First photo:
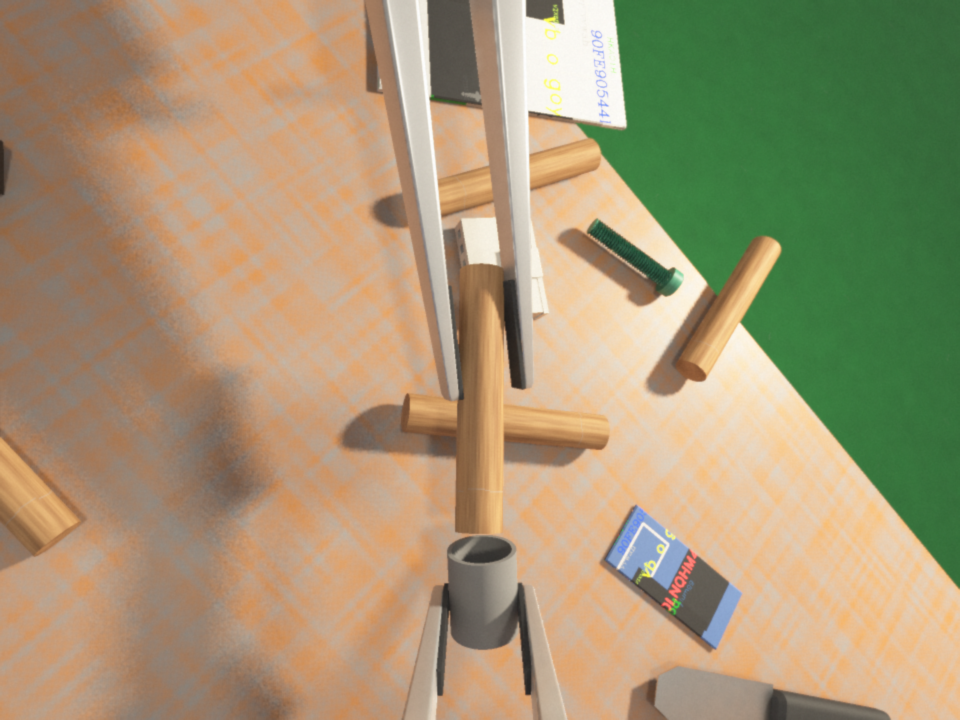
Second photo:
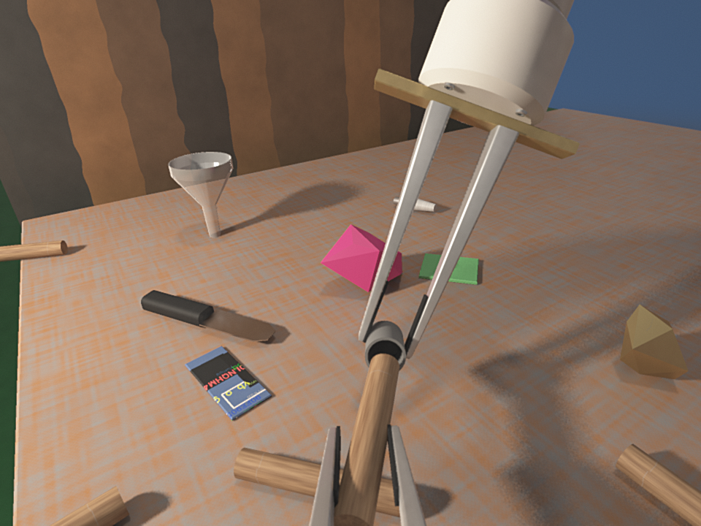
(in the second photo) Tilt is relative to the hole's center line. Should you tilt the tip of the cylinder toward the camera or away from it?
away

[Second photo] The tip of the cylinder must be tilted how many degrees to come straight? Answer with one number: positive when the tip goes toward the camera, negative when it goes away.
-16.4°

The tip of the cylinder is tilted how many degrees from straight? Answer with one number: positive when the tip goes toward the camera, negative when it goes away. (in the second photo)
+16.4°

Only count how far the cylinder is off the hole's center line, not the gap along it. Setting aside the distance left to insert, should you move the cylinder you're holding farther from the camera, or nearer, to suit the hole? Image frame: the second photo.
Nearer

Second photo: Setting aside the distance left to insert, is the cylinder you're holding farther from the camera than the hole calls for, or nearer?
Farther

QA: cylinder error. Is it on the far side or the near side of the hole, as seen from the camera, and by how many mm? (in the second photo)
Far side, 2 mm

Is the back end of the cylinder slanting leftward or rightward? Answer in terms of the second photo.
It slants leftward.
